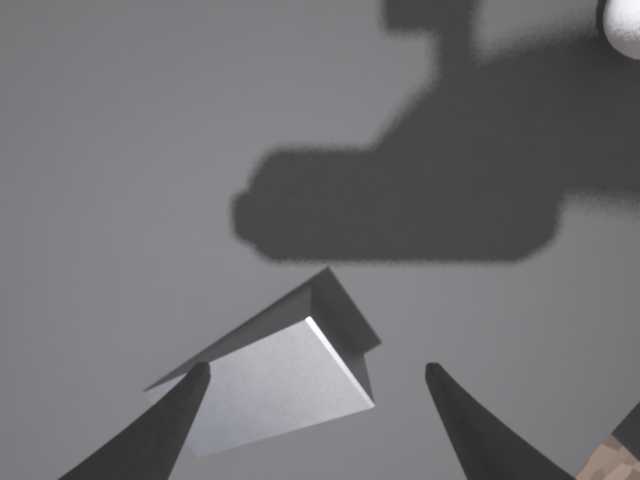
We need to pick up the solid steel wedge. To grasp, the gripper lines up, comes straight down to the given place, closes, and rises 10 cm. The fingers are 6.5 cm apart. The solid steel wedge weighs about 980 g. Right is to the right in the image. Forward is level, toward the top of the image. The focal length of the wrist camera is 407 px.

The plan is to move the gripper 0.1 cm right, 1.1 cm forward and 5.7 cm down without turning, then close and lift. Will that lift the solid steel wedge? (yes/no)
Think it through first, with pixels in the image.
Open fingertips: (245, 278) and (394, 279)
Their height above the table: 2.6 cm
Way in: clear.
Between the pads: nothing. They close 0.6 cm to the side of it.
Answer: no

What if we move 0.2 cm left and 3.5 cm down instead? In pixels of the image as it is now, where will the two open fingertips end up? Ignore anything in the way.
(229, 323) and (397, 323)

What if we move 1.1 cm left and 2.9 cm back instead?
(181, 452) and (386, 452)

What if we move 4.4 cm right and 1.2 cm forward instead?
(355, 334) and (574, 334)
